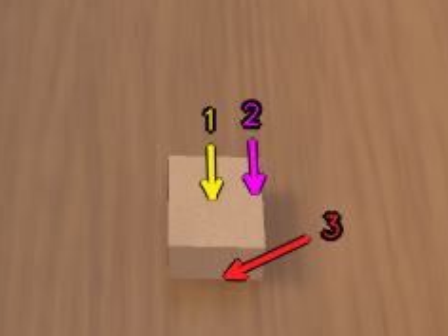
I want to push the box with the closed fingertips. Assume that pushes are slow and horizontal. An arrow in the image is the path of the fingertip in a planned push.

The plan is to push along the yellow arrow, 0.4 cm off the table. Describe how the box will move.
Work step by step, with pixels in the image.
The push goes from [210, 147] to [212, 197].
In the image, it goes mostly down.
The center of mass is at [214, 216]. Projected to the push's height, it's at [213, 227].
The push's line passes through the center of mass.
Pushing down, through the center of mass, slides it with almost no turn.
Answer: It slides along with almost no turn.
